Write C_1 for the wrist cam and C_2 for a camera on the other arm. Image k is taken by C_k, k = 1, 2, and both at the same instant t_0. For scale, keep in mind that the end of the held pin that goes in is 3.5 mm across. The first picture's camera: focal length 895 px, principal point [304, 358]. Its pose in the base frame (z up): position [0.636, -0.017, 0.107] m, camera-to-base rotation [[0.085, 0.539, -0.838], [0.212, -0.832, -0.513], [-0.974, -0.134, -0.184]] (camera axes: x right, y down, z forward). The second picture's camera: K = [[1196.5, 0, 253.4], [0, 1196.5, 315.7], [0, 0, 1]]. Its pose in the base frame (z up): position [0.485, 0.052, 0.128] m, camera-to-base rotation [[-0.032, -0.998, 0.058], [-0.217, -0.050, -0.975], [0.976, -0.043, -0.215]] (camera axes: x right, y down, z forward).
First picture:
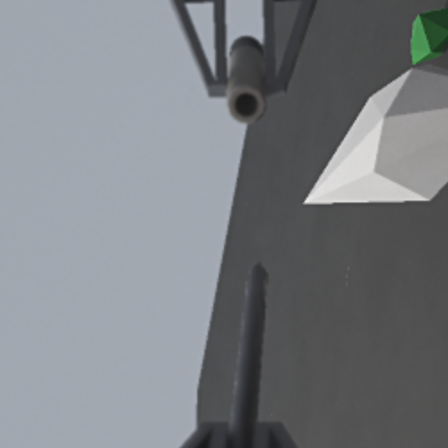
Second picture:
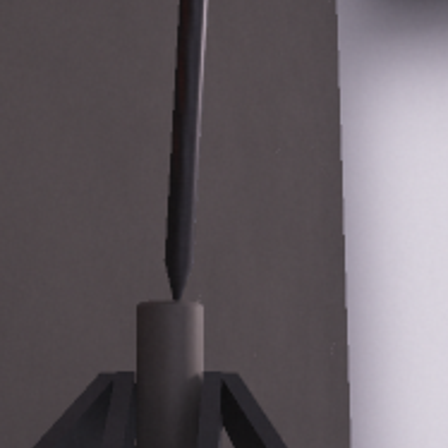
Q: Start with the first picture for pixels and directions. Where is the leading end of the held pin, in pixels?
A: [259, 262]
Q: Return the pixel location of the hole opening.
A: [246, 105]
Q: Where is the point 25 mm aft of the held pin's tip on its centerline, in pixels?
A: [252, 335]
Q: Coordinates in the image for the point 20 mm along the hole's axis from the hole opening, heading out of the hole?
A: [246, 146]
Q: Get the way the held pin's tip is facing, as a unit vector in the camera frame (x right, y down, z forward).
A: [0.00, -0.53, 0.84]
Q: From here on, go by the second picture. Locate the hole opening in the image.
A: [170, 302]
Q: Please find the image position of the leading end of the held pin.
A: [176, 305]
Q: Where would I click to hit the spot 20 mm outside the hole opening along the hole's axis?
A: [170, 97]
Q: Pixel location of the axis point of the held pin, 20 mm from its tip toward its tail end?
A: [185, 139]
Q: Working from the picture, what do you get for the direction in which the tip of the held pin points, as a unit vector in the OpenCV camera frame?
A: [-0.05, 1.00, -0.05]
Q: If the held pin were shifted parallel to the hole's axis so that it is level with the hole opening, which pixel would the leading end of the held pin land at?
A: [176, 317]
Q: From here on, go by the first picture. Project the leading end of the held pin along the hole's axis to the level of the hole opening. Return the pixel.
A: [259, 259]
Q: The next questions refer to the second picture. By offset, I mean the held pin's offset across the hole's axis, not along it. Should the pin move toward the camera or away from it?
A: toward
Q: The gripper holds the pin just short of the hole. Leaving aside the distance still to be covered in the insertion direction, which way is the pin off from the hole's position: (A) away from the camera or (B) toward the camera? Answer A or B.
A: A
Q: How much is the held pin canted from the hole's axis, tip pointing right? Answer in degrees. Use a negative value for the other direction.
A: -3
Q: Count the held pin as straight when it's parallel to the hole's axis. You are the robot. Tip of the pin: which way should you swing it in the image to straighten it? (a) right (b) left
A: a
